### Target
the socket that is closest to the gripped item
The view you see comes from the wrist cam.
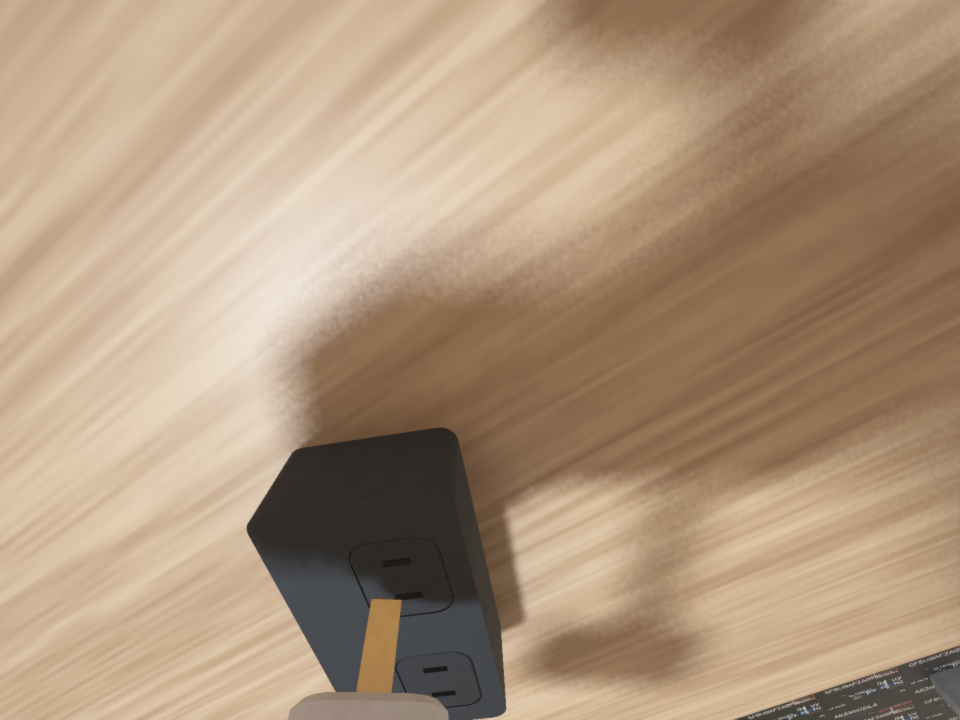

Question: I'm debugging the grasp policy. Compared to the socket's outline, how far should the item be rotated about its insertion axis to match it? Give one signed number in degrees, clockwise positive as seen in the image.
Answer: -18.7°

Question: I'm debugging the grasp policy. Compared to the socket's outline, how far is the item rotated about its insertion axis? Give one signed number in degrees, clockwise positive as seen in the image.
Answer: 18.7°

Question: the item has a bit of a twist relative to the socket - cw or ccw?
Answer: cw

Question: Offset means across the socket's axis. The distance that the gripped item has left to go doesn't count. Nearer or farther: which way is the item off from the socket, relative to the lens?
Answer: Nearer

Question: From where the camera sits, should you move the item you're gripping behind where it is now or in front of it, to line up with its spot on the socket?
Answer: Behind

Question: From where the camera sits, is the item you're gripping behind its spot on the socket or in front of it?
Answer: In front

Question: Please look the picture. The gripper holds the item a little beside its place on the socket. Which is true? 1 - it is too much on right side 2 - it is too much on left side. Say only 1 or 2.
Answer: 2

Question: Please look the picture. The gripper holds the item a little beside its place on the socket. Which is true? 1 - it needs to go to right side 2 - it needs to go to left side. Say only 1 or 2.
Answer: 1

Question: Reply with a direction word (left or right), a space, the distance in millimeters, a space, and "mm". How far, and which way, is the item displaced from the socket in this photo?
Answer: left 2.6 mm

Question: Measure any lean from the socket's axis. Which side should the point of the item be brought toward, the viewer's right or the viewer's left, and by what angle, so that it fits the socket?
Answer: The viewer's right, 3.2°

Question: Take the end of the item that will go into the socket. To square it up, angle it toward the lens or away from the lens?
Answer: Away from the lens

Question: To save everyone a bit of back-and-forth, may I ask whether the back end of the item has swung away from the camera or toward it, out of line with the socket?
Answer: Away

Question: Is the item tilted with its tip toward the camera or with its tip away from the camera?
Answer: It's tilted 10.7° with its tip toward the camera.
